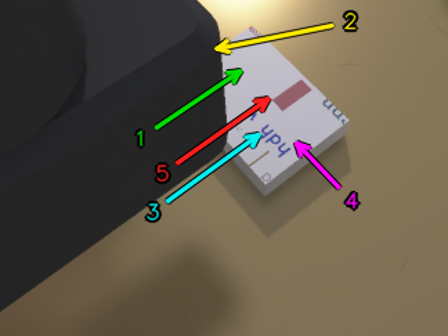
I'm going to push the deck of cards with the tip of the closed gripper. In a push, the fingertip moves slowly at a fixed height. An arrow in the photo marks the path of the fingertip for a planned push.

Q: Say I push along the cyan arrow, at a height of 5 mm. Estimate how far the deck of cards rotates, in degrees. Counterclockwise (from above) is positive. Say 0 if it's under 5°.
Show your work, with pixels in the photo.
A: The push goes from [167, 200] to [258, 135].
In the photo, it goes mostly right.
The center of mass is at [258, 106].
The push's line passes below the center of mass.
Pushing right, below the center of mass, turns it counterclockwise.
Answer: 18
